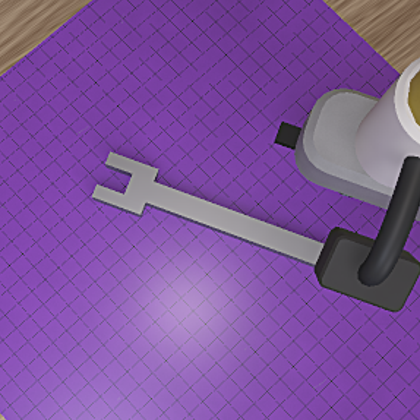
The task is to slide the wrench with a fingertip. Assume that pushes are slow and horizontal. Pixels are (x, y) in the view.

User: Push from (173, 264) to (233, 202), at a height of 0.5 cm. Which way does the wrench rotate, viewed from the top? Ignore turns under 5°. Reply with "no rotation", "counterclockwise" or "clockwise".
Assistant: no rotation
